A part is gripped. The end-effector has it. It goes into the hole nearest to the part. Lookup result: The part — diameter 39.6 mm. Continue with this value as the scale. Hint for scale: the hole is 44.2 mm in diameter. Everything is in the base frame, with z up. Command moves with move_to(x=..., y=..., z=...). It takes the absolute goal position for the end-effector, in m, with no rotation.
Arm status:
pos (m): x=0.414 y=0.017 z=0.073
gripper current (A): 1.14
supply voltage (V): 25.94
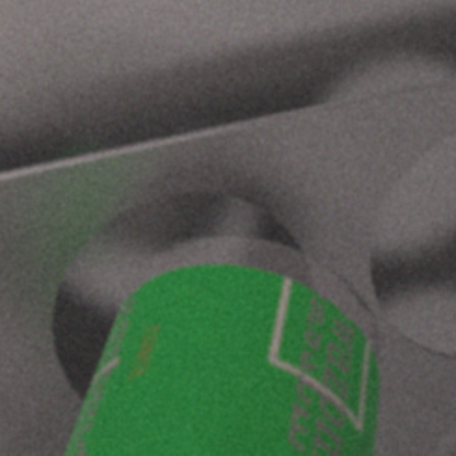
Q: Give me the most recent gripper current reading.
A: 1.14 A
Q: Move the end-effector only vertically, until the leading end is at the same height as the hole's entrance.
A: move_to(x=0.414, y=0.017, z=0.061)
